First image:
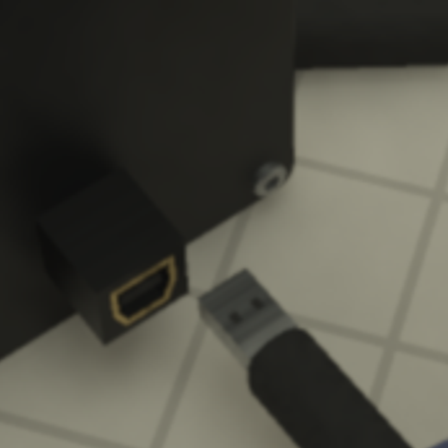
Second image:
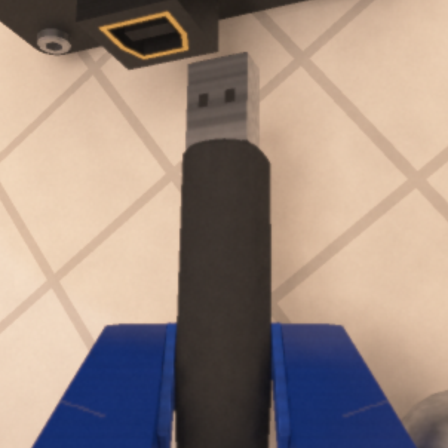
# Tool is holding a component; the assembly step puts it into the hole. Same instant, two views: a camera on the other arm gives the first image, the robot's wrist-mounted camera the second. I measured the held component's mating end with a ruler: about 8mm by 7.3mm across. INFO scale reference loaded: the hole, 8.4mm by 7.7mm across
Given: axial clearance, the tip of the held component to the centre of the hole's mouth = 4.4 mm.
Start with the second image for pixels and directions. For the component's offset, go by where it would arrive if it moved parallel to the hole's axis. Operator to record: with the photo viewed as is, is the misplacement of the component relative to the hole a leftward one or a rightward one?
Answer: Rightward
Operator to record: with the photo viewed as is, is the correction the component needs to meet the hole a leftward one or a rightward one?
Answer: Leftward
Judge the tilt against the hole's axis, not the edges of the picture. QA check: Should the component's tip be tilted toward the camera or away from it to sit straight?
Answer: The tip should be tilted 2° toward the camera.
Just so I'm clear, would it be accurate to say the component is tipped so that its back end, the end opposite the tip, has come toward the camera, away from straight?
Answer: Yes
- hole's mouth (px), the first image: [144, 293]
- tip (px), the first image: [222, 297]
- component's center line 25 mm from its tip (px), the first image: [337, 428]
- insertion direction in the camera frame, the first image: [-0.60, -0.65, 0.46]
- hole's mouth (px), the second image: [149, 37]
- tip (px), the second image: [228, 70]
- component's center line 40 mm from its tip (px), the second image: [223, 387]
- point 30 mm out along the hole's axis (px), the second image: [142, 263]
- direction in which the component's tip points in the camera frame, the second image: [0.02, -0.96, 0.27]
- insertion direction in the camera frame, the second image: [0.00, -0.97, 0.24]
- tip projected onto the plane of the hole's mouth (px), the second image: [228, 39]
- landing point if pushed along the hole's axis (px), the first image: [203, 274]
